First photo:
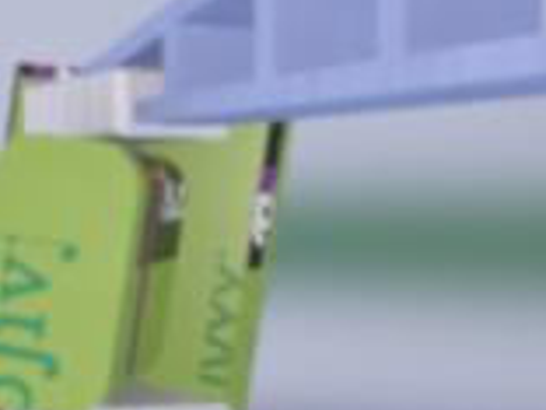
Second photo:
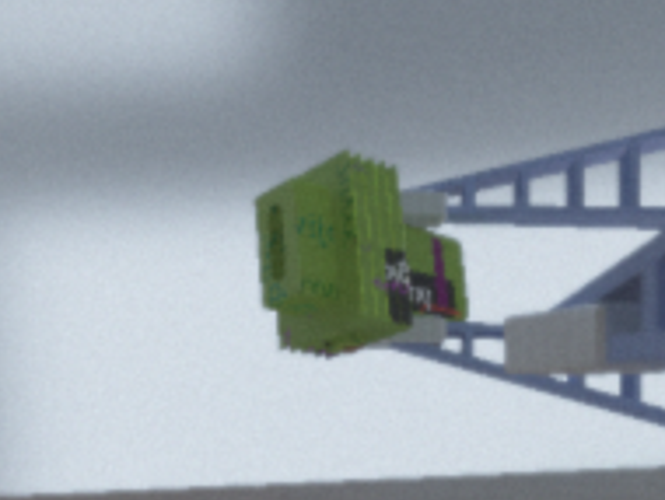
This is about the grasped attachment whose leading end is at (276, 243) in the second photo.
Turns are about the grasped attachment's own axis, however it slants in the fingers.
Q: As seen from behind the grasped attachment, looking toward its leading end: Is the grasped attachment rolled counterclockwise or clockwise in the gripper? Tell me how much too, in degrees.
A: clockwise, 9°
